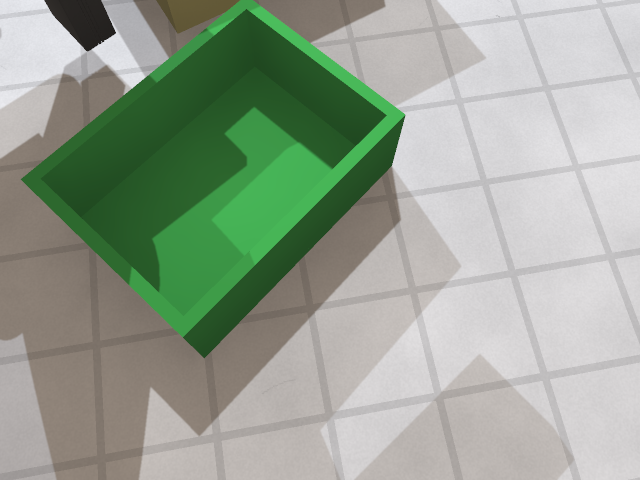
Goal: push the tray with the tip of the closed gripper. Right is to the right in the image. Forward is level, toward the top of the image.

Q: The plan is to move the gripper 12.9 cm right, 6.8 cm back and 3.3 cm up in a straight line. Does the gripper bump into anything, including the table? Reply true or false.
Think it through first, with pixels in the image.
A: Path of the gripper's tip: (84, 24) to (497, 149)
Height above the table: 1.7 cm to 5.0 cm
After 3.6 cm, a finger hits the tray at (190, 42).
Answer: true
